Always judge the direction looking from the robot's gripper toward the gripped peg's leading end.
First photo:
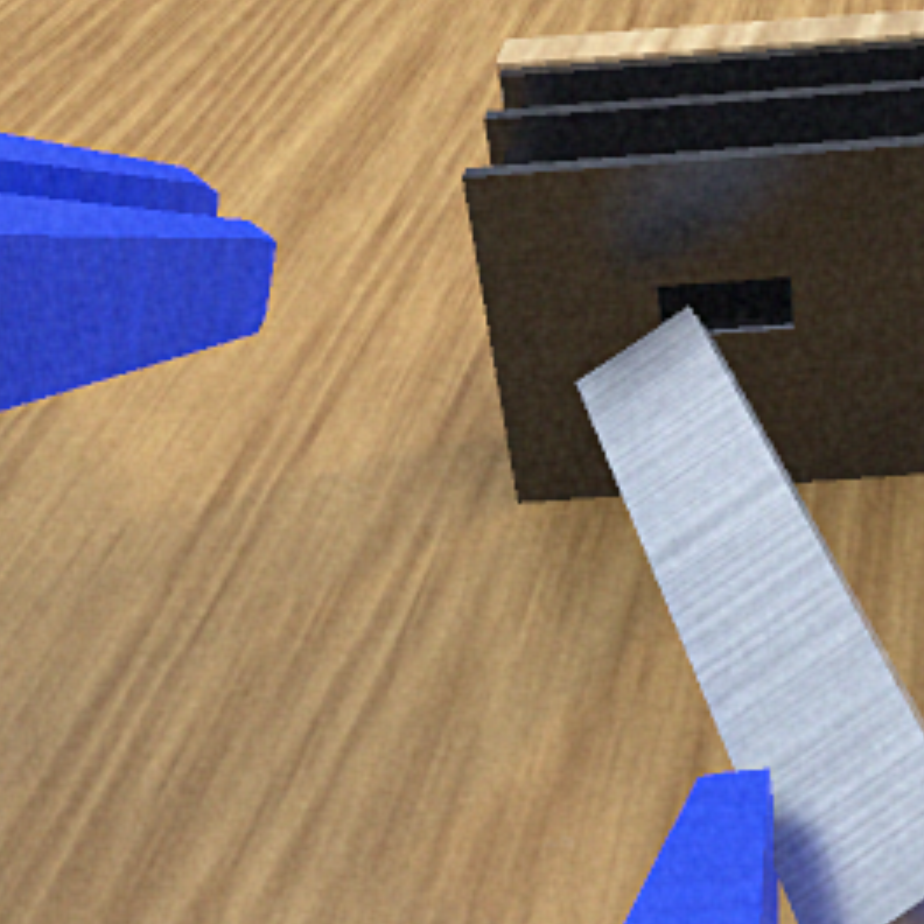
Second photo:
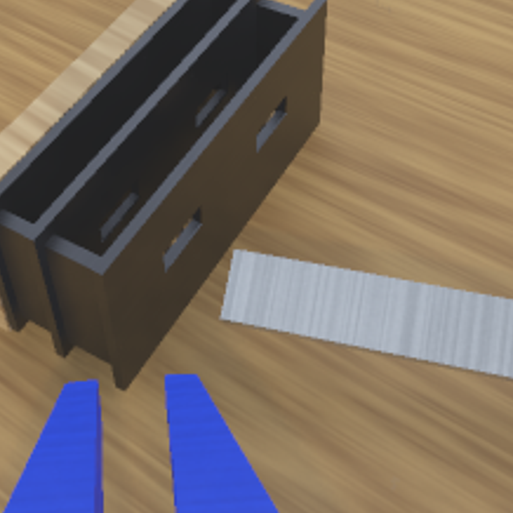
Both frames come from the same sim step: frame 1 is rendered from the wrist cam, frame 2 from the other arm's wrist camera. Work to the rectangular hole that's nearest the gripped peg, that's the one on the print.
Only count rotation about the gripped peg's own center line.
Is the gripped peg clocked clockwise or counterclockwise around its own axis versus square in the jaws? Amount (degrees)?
25.2° counterclockwise
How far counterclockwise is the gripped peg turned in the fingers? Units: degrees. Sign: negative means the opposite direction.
25.2
